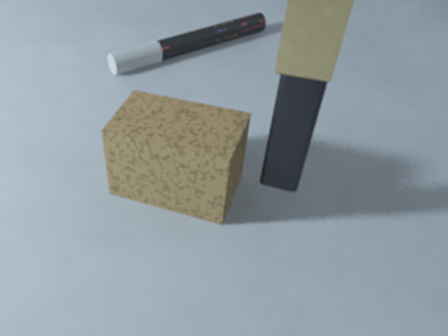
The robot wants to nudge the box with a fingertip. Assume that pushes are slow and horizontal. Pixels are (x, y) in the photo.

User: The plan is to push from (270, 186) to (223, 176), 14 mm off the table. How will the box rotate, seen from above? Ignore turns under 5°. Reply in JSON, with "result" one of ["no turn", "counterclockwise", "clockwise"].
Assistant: {"result": "no turn"}
